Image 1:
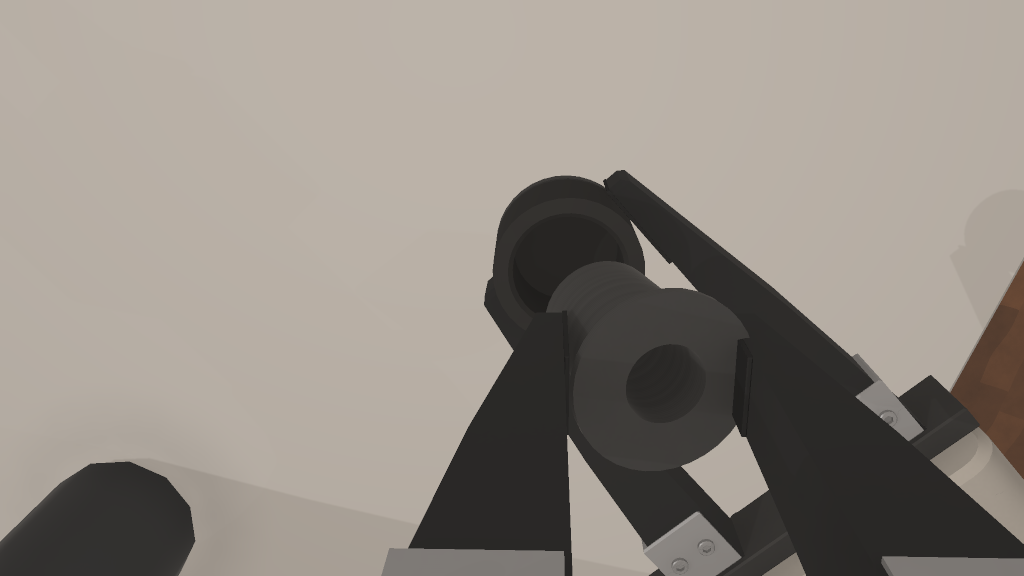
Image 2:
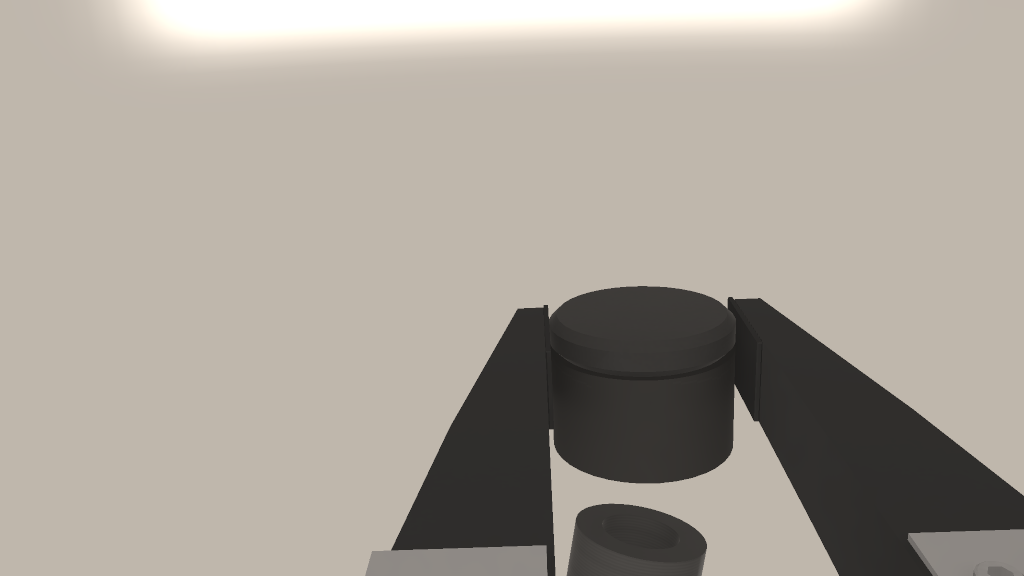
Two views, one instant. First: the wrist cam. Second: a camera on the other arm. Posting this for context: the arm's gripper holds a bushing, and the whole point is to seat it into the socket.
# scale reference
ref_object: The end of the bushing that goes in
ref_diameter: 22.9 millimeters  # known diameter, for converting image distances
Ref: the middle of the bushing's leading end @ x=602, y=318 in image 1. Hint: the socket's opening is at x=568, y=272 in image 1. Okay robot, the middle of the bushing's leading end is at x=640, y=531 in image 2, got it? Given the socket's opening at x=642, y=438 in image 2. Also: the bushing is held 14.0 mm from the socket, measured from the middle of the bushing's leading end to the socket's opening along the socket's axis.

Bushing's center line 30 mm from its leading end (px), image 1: x=661, y=379
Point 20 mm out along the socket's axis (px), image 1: x=573, y=305
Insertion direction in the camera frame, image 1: [0.02, -0.32, 0.95]
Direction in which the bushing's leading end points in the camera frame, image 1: [-0.22, -0.30, 0.93]
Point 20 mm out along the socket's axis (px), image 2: x=643, y=536
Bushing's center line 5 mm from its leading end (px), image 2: x=636, y=557
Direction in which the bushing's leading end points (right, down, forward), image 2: [0.14, -0.98, -0.15]
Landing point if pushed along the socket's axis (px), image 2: x=640, y=459
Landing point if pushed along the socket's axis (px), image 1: x=597, y=294
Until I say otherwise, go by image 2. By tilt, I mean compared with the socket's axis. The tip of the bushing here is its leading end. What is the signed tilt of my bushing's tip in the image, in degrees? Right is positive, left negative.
10°
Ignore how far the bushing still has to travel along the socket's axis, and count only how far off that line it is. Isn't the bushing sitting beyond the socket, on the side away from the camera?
No
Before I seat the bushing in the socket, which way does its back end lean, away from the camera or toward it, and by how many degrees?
Toward the camera, by 10 degrees.
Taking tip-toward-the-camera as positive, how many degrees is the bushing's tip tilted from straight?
-10 degrees
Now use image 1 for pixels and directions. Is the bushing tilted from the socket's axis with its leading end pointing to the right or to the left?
Left
